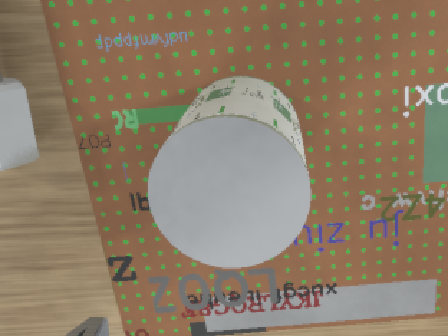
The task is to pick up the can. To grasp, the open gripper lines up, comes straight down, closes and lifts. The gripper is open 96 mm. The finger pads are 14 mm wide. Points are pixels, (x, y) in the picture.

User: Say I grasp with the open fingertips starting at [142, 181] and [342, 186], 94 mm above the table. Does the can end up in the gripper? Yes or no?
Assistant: Yes
